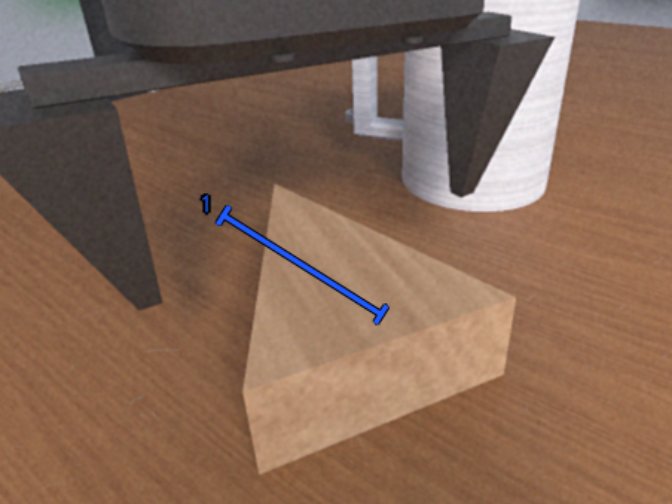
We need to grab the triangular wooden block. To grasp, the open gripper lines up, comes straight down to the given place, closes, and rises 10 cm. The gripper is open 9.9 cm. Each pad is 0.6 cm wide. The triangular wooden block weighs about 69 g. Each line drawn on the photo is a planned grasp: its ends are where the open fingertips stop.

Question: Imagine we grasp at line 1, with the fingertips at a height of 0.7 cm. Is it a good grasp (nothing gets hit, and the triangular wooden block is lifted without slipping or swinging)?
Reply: No.
